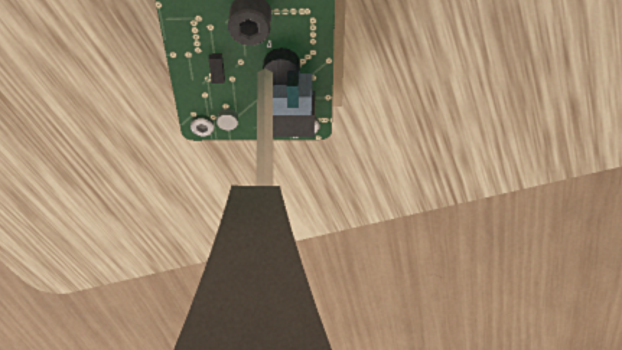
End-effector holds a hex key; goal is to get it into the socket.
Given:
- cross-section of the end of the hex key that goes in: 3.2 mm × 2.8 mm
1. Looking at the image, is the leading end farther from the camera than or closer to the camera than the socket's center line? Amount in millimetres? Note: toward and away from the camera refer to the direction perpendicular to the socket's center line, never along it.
0.5 mm closer
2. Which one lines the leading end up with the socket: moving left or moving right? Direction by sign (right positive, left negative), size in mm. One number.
-3.9
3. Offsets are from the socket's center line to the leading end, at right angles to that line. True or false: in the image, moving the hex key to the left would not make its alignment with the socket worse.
True
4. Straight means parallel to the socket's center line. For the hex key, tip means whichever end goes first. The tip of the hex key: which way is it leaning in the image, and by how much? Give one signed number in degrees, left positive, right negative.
2°
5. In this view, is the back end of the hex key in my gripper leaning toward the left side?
No
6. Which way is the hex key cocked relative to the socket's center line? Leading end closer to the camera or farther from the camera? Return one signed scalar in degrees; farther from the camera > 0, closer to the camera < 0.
+13
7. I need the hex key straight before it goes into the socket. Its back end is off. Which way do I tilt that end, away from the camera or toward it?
Away from the camera.
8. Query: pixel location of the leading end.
[265, 75]
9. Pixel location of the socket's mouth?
[248, 29]
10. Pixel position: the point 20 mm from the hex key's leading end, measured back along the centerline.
[264, 135]
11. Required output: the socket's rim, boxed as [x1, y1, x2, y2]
[239, 20, 258, 37]
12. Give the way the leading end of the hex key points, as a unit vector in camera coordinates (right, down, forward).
[0.02, -0.75, 0.66]
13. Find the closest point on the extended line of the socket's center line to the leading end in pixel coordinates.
[244, 75]
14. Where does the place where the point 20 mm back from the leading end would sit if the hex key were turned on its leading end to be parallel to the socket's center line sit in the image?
[258, 155]
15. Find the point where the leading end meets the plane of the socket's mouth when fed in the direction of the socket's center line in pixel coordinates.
[268, 29]
